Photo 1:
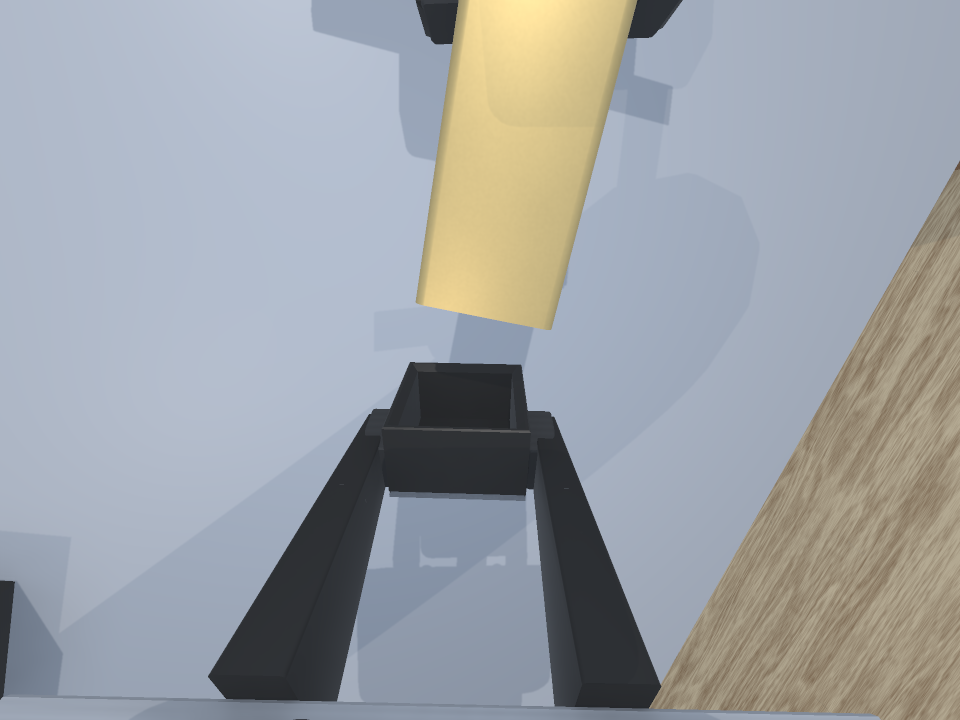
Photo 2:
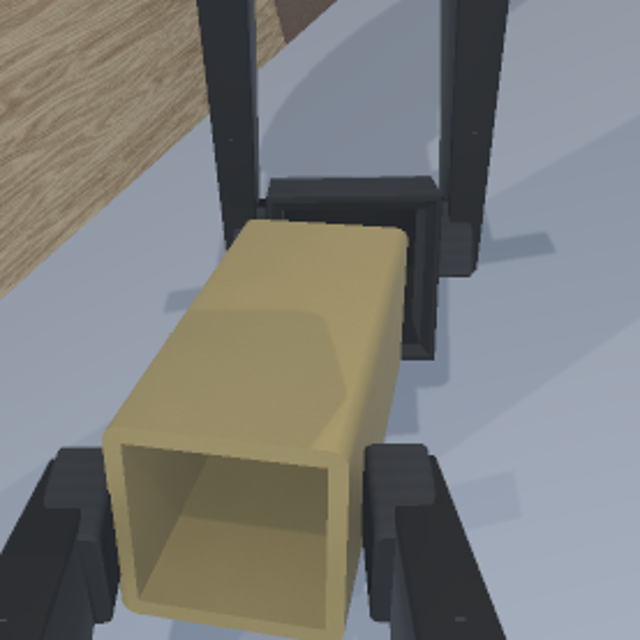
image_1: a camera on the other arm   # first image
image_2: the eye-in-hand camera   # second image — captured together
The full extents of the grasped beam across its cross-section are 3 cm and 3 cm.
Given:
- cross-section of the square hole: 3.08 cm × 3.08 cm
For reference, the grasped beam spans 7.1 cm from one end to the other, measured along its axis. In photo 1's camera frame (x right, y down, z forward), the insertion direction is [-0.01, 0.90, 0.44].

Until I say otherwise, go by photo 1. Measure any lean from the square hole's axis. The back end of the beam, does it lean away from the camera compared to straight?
Yes

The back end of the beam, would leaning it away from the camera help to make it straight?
No

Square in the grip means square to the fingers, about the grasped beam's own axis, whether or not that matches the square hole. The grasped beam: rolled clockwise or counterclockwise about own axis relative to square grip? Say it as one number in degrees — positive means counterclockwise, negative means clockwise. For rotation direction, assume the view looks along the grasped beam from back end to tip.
0

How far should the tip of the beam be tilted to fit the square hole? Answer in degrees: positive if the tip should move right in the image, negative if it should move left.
+11°

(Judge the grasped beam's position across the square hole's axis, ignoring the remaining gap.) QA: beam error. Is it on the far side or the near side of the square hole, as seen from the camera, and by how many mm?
Near side, 5.4 mm

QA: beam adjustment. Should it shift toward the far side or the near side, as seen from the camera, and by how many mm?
Far side, 5.4 mm

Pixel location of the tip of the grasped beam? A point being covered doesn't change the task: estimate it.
(485, 304)

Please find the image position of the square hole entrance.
(461, 391)

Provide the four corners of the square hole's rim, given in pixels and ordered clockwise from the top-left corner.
(417, 366), (512, 368), (517, 423), (396, 420)

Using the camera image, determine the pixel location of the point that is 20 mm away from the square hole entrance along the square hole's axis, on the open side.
(460, 326)

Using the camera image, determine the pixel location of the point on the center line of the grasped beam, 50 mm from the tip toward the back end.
(532, 68)

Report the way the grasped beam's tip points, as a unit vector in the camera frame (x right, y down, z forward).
[-0.19, 0.93, 0.32]

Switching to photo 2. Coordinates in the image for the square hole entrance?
(352, 281)

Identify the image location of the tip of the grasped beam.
(323, 298)

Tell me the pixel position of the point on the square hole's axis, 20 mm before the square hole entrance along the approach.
(356, 310)

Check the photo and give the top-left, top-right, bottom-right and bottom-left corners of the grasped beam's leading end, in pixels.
(244, 218), (408, 228), (399, 375), (248, 360)

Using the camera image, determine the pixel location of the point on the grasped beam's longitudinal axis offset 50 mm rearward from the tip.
(263, 446)

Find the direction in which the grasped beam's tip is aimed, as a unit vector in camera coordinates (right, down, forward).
[0.23, -0.48, 0.85]

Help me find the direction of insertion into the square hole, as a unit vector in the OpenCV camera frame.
[0.06, -0.37, 0.93]

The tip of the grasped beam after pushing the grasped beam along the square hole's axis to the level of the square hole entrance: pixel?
(322, 258)

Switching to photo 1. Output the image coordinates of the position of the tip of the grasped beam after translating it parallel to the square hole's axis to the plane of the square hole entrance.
(483, 401)

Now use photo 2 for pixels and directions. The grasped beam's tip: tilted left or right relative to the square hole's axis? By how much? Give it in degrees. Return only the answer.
right, 11°

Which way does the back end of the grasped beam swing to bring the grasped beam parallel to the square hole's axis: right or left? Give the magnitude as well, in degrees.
right, 11°
